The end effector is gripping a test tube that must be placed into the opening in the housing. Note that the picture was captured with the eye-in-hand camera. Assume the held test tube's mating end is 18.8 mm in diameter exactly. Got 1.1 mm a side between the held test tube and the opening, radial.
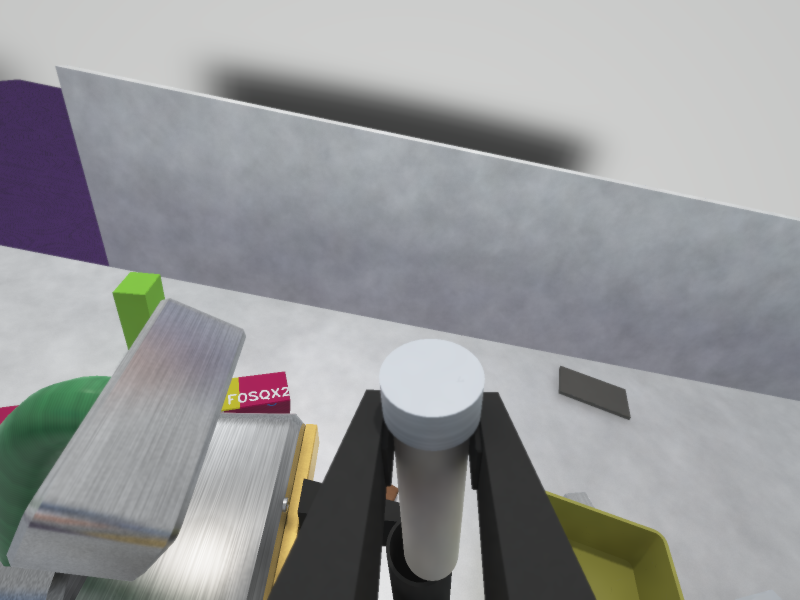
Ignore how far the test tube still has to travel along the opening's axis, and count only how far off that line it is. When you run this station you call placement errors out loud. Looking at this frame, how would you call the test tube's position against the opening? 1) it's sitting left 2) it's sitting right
2
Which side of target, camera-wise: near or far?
Near.
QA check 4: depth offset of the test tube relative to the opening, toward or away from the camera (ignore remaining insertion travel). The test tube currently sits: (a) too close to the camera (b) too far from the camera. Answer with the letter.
a
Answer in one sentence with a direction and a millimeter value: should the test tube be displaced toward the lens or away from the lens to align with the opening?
It should be displaced 0.9 mm away from the lens.
